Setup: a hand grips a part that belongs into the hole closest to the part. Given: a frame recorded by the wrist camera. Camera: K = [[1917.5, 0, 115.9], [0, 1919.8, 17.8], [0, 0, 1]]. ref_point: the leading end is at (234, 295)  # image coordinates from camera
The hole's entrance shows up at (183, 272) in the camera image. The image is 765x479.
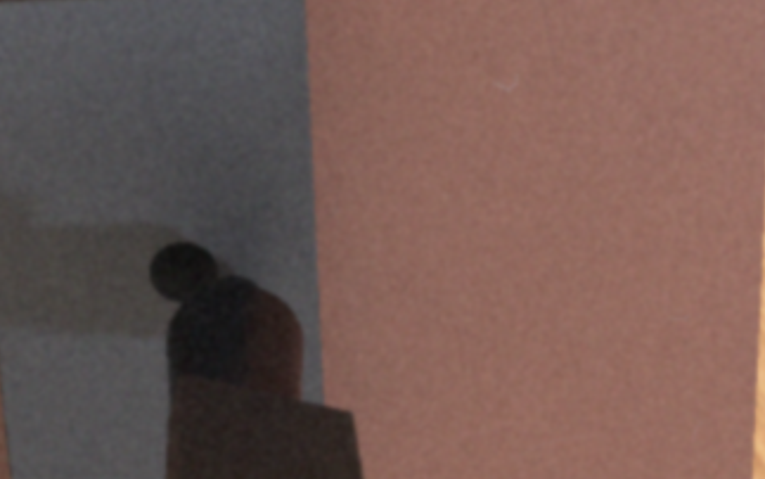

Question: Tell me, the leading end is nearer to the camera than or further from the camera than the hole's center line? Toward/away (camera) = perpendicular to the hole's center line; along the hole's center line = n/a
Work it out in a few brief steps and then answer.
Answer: Leading end at (234, 295), hole at (183, 272)
Gap along the axis ≈ 2.7 mm
Pushed straight in, it lands at (234, 283)
Its miss has a component of 9.8 px further from the camera
Scale that way ≈ 8.08 px/mm
Offset = 9.8 / 8.08 = 1.2 mm
Answer: Further
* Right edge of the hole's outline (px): (218, 273)
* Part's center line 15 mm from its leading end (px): (234, 370)
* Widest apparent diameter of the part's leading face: 47 px
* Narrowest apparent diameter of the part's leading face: 41 px
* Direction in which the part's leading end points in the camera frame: [0.05, -0.37, 0.93]
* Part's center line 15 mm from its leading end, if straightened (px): (235, 369)
